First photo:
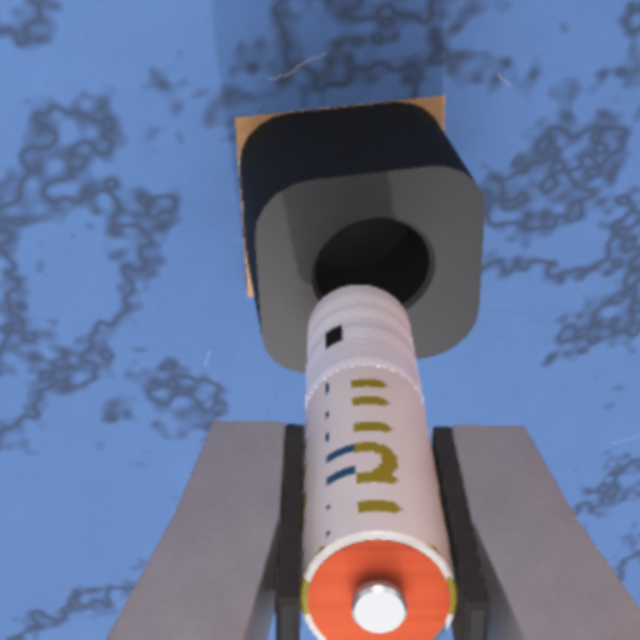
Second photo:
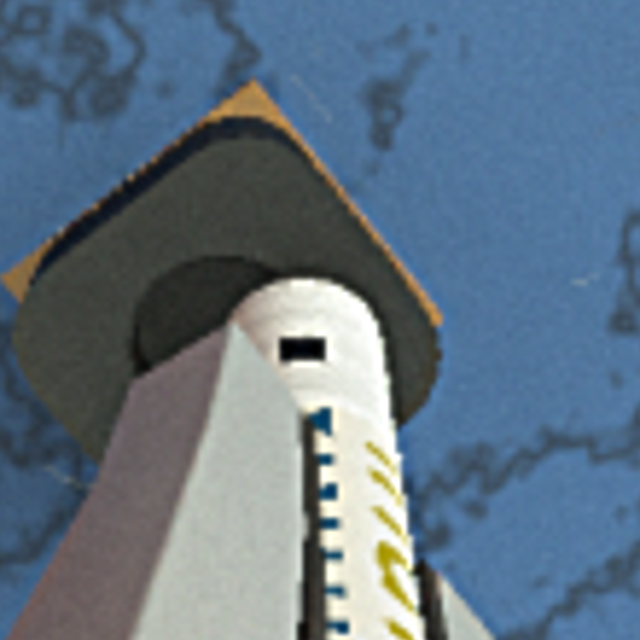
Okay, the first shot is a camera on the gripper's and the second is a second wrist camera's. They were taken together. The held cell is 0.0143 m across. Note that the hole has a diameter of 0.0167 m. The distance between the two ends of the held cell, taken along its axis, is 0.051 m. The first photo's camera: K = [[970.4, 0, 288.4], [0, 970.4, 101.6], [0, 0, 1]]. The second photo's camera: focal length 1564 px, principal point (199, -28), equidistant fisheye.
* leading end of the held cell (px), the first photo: (358, 330)
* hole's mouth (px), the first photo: (374, 271)
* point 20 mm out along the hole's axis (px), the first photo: (410, 366)
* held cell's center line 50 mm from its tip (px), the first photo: (378, 601)
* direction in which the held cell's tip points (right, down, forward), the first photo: [0.03, -0.26, 0.96]
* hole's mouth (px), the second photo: (221, 350)
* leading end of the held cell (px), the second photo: (300, 348)
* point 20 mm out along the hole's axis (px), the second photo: (227, 411)
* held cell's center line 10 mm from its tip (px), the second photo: (303, 406)
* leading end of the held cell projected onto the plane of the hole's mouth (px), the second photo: (296, 336)
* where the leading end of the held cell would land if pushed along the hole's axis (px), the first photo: (351, 309)

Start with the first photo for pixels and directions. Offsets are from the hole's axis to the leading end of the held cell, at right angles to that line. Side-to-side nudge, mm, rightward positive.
5 mm

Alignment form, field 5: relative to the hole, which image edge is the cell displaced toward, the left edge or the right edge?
Left edge

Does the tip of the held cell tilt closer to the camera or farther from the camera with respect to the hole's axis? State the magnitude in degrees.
farther, 13°

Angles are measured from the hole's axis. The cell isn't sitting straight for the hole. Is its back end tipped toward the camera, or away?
Toward

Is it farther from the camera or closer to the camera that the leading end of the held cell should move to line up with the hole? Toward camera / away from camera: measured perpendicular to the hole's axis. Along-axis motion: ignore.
closer

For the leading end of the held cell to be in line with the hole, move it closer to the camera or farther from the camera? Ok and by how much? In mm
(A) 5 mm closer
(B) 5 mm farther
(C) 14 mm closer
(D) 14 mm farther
A

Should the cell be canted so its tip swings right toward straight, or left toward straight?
Left

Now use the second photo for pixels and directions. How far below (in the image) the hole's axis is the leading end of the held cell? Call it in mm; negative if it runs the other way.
-1

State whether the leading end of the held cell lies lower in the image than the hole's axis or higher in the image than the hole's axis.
higher

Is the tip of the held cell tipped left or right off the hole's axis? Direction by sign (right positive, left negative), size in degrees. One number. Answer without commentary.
3

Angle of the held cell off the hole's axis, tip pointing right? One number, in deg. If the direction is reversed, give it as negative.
3
